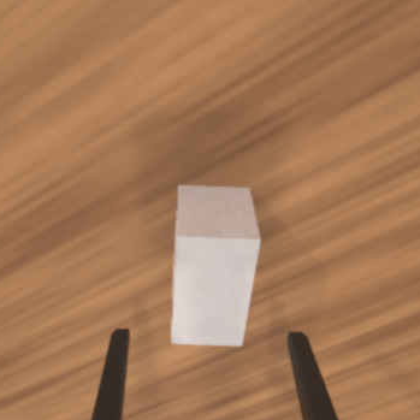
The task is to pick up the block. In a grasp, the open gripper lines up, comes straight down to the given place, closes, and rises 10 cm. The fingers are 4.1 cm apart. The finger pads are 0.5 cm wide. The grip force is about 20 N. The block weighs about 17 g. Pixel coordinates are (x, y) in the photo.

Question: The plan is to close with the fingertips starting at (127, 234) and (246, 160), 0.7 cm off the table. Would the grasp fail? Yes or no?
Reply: Yes
